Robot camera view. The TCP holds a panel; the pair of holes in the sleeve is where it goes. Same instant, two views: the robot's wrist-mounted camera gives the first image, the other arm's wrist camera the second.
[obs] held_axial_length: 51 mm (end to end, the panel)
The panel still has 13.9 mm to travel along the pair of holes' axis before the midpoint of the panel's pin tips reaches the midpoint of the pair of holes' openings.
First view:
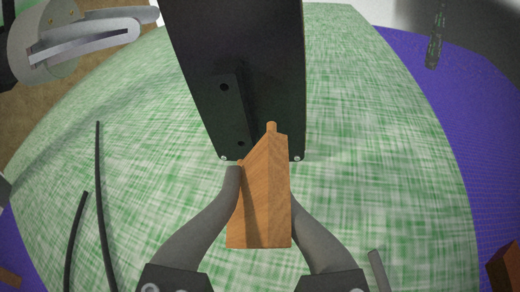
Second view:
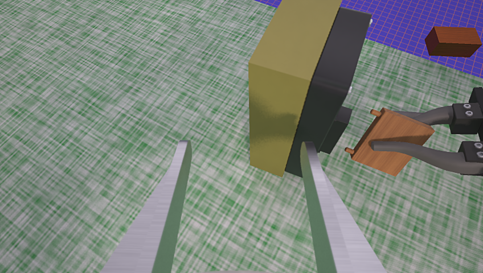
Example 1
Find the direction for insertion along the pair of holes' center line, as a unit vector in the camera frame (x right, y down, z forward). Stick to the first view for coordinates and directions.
[0.13, -0.75, 0.64]

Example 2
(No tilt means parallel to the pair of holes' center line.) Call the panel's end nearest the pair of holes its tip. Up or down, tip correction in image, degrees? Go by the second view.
Down 3°

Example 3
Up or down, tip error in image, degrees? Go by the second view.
Up 3°

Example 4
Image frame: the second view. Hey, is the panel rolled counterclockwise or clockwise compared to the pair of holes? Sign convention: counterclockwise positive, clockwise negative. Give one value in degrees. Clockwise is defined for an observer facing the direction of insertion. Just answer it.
-33

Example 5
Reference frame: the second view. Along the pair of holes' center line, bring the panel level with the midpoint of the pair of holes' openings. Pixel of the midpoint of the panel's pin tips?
(341, 125)

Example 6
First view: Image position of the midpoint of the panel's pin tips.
(253, 144)

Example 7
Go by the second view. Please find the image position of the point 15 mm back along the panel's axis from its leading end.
(373, 137)

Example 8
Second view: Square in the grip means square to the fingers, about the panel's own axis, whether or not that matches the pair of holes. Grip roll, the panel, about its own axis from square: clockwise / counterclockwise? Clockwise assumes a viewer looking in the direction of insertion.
clockwise

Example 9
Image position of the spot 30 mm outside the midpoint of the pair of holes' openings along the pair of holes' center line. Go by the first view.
(219, 161)

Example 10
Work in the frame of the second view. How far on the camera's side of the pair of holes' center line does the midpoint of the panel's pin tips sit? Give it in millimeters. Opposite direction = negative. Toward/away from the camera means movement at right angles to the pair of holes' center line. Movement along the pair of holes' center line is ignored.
-12.0

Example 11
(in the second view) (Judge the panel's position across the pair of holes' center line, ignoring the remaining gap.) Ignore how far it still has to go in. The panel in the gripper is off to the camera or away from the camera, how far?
Away from the camera, 12.0 mm.

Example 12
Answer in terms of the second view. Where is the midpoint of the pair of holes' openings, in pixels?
(340, 133)

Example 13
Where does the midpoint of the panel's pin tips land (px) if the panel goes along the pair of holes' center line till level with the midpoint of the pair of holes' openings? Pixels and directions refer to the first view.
(257, 126)

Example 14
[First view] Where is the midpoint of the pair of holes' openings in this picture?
(233, 118)

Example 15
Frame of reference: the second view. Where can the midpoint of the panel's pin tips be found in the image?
(357, 130)

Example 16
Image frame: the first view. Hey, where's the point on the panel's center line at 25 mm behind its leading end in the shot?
(252, 191)

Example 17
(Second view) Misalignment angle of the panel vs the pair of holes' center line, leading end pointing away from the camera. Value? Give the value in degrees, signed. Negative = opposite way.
-13

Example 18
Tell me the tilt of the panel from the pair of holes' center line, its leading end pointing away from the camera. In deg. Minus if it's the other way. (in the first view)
-10

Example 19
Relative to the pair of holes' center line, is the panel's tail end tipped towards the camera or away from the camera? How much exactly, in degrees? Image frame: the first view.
10° away
